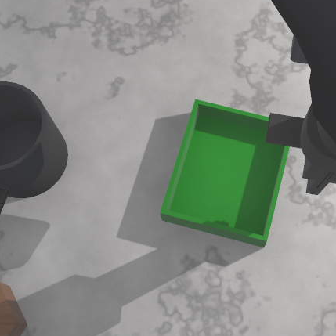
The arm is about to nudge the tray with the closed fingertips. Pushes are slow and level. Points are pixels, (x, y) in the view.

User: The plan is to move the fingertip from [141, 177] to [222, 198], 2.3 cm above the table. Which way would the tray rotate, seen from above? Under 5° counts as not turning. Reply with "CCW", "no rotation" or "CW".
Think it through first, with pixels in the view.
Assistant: In the view, it goes mostly right.
The center of mass is at [228, 173]. Projected to the push's height, it's at [229, 168].
The push's line passes below the center of mass.
Pushing right, below the center of mass, turns it counterclockwise.
Answer: CCW
